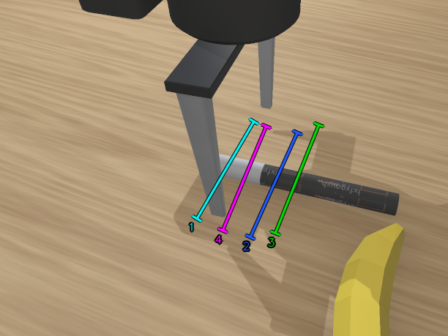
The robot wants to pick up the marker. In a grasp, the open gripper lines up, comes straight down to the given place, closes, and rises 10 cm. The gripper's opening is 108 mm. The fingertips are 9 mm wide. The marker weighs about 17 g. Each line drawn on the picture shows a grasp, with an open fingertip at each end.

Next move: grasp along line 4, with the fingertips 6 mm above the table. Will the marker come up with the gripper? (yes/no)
yes
